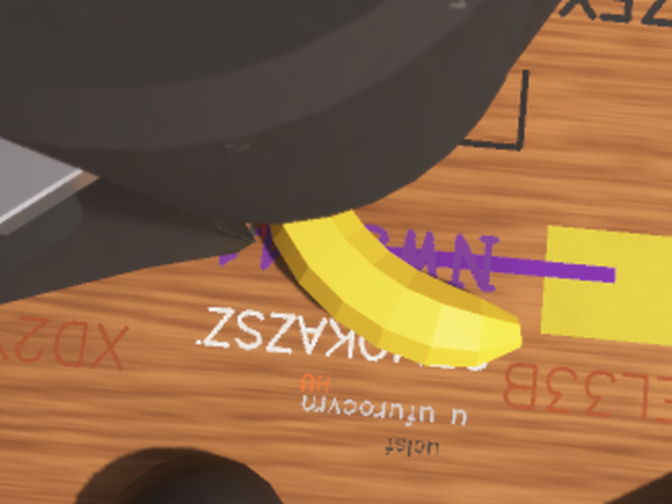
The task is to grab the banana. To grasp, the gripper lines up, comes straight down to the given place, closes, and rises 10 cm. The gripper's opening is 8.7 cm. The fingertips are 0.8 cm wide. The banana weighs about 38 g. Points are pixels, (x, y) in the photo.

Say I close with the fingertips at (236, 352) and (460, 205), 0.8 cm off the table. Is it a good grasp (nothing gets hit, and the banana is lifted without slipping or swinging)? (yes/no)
yes
